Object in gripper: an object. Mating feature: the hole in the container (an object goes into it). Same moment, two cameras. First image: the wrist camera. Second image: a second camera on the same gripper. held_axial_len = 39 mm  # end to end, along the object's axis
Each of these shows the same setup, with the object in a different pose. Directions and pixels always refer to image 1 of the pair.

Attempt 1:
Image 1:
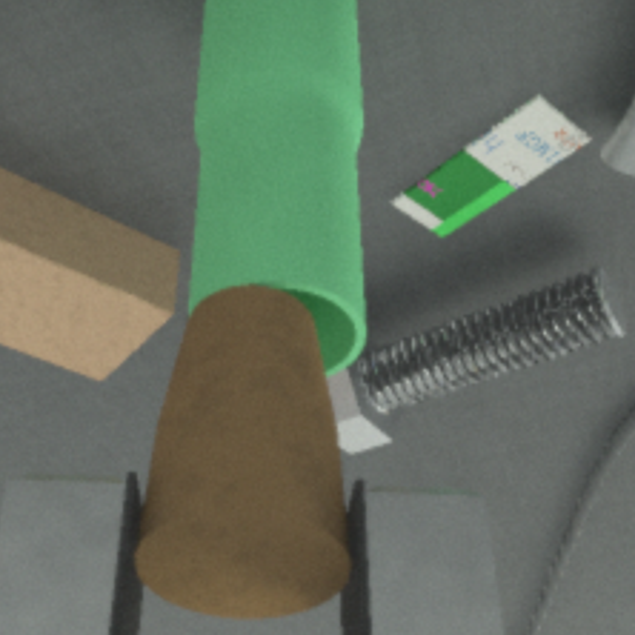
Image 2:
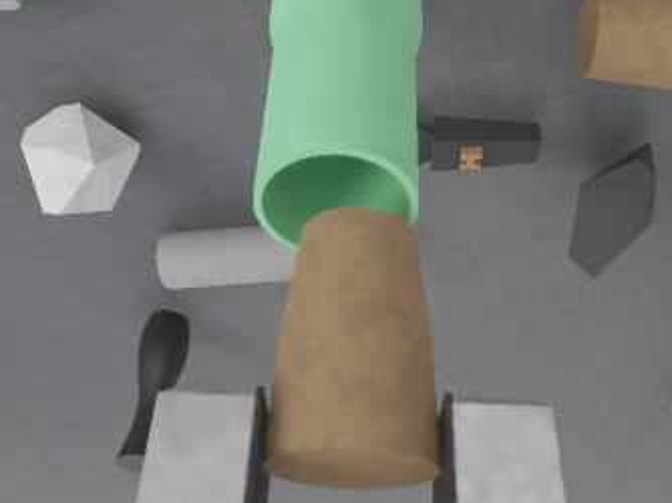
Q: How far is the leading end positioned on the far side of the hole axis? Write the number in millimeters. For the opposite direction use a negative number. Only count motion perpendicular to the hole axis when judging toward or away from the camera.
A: -5
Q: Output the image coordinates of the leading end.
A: (250, 332)
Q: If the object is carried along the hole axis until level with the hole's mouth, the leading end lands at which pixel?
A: (251, 319)
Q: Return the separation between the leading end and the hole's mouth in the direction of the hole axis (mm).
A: 2

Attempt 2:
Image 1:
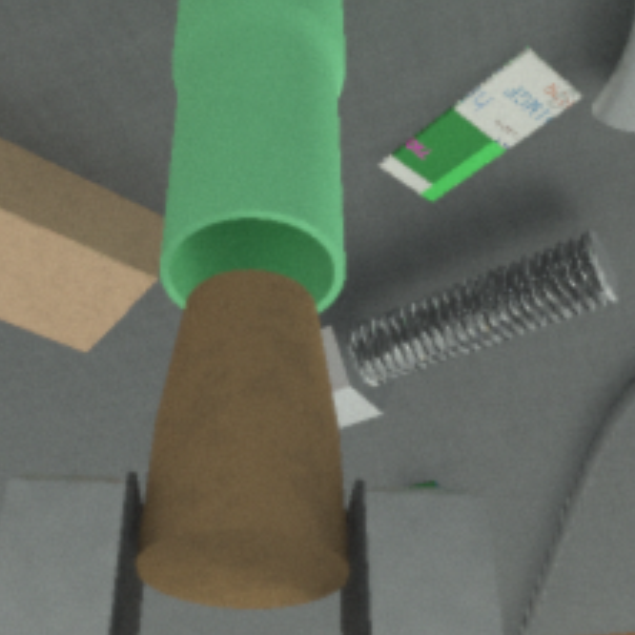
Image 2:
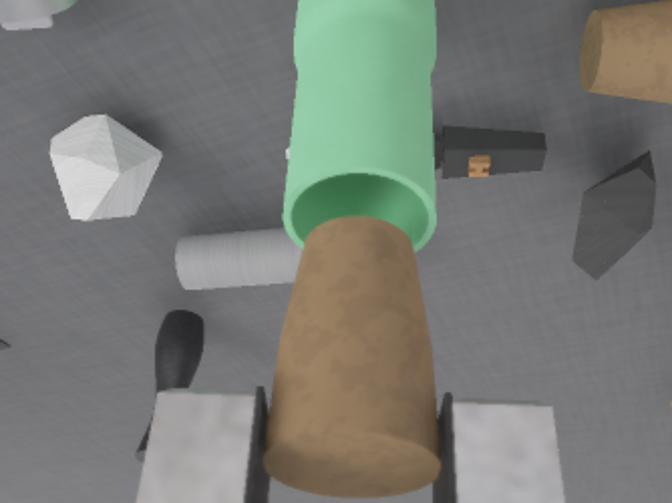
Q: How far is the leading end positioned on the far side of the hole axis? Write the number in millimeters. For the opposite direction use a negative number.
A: 0
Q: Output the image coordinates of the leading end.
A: (250, 312)
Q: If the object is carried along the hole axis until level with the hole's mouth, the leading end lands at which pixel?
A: (251, 275)
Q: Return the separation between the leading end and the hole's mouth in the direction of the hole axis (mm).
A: 7

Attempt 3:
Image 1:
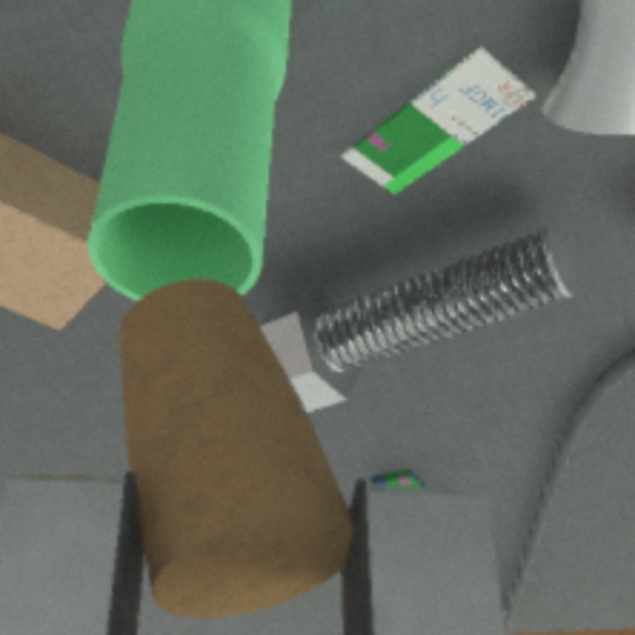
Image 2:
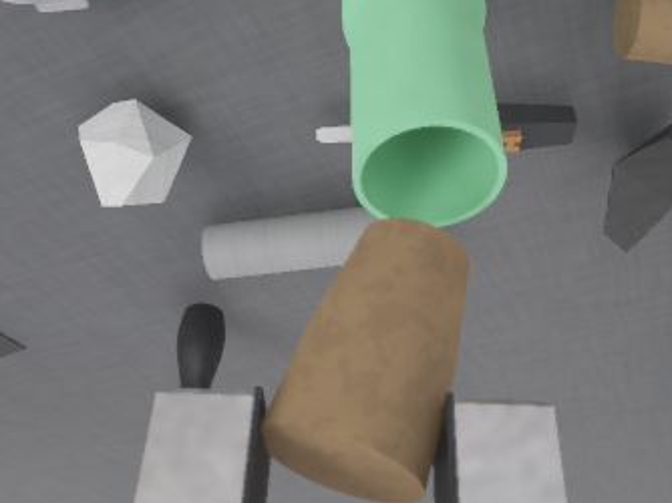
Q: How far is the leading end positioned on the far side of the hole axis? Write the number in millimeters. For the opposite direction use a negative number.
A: -3
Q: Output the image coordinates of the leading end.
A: (184, 325)
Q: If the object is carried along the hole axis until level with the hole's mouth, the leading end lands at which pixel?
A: (194, 247)
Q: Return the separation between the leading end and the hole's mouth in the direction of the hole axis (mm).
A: 15

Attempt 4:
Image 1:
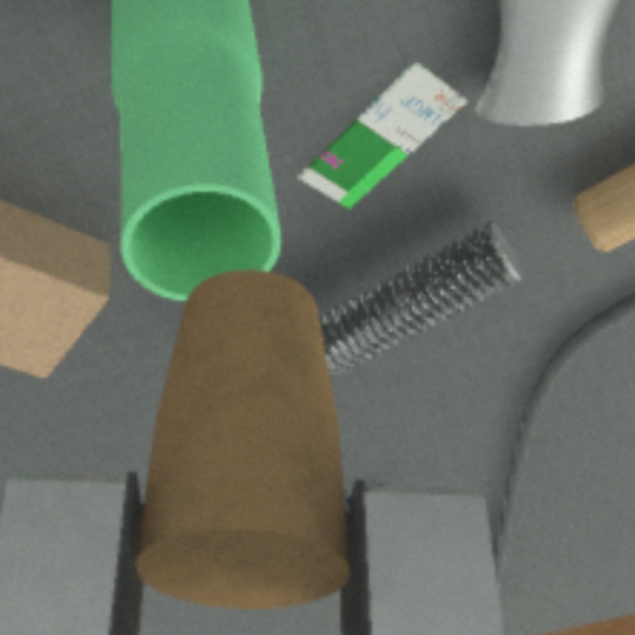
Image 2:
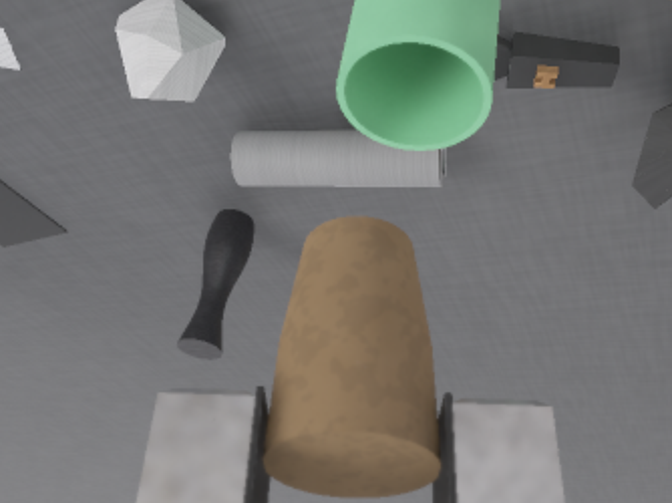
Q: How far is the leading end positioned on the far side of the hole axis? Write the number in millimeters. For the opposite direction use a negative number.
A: -11
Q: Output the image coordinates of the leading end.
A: (250, 312)
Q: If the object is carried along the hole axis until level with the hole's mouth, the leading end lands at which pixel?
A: (235, 193)
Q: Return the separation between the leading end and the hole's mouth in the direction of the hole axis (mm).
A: 26

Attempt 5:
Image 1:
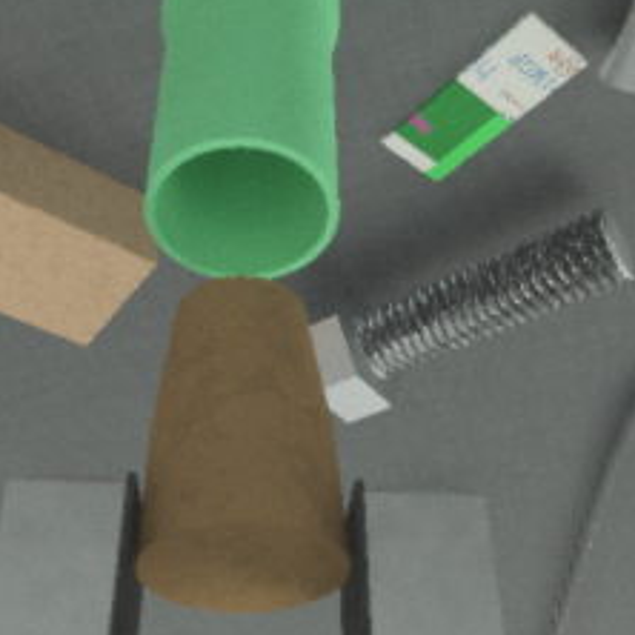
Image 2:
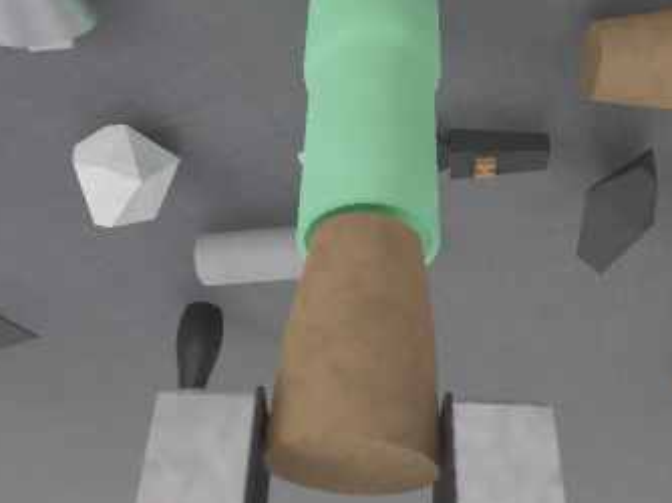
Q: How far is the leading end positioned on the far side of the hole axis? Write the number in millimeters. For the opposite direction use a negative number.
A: 12
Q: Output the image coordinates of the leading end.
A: (240, 320)
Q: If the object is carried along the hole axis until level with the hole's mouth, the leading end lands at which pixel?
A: (242, 273)
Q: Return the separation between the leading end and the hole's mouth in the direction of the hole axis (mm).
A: 9
